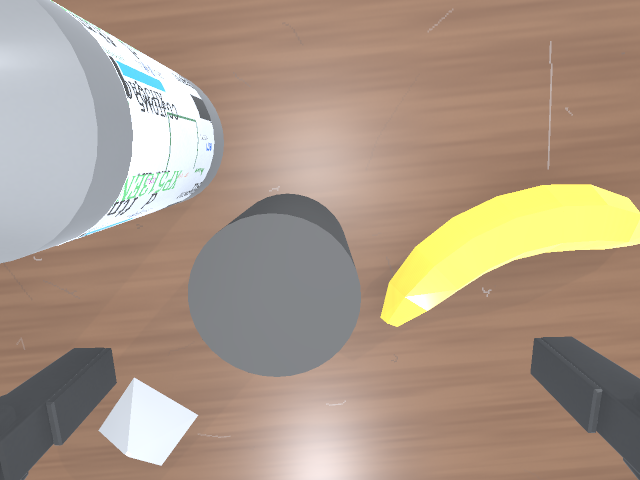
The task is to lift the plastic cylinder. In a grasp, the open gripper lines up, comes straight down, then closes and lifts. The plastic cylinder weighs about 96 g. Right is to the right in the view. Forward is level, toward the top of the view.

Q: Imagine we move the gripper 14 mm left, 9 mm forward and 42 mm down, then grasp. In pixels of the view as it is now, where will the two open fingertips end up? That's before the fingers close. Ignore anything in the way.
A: (132, 280) and (432, 273)

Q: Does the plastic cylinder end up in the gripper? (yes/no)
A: yes

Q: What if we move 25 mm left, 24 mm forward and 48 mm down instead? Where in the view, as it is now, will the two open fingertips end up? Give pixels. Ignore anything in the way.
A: (106, 235) and (400, 229)

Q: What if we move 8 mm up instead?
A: (98, 382) and (548, 371)

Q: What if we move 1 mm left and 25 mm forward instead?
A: (98, 275) and (538, 264)
